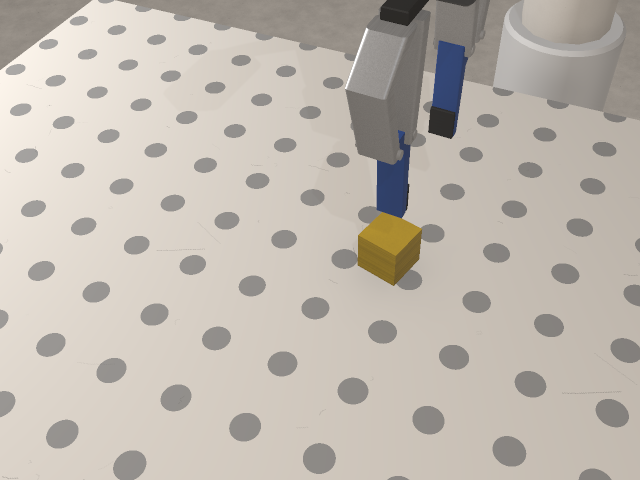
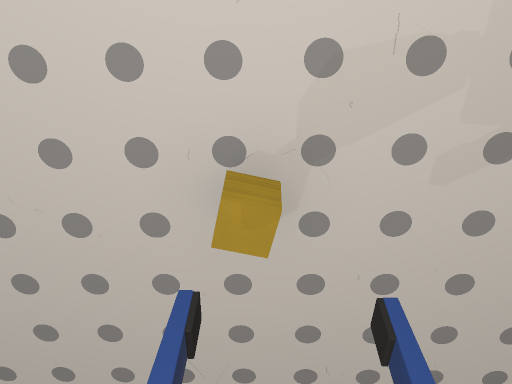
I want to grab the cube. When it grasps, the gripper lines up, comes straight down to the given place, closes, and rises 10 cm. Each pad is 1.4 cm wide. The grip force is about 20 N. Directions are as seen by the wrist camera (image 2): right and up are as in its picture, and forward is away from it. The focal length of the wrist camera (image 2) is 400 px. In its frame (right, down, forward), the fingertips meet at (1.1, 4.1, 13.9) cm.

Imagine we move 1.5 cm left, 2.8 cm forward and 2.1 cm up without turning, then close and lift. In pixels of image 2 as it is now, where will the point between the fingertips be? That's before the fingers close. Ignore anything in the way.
(245, 237)

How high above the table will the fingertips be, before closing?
2.6 cm

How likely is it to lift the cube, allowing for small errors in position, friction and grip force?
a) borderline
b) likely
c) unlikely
a

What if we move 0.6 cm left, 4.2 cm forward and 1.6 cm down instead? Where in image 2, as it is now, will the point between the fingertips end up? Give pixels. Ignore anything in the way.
(266, 317)

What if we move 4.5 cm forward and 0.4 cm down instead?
(279, 287)

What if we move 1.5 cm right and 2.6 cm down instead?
(329, 382)

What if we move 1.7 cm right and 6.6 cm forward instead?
(310, 270)

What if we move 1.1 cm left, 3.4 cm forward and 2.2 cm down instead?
(256, 337)

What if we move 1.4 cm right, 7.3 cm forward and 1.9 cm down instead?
(301, 303)
